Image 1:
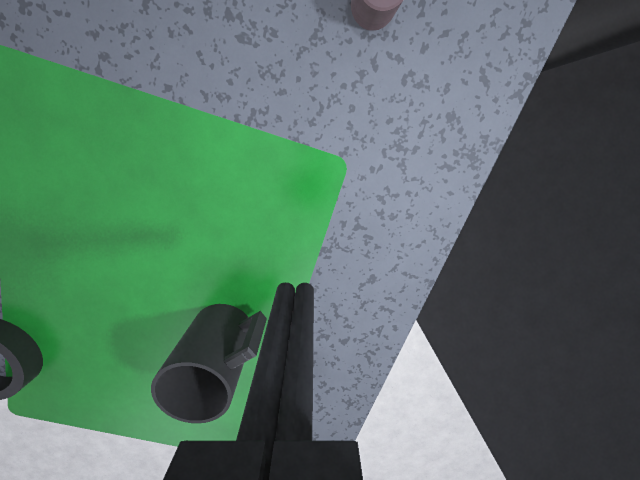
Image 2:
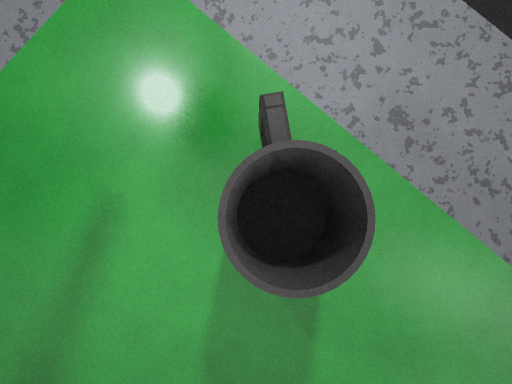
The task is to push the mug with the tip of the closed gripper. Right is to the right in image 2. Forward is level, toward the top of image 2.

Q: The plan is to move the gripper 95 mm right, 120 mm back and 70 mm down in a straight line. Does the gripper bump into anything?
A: Yes
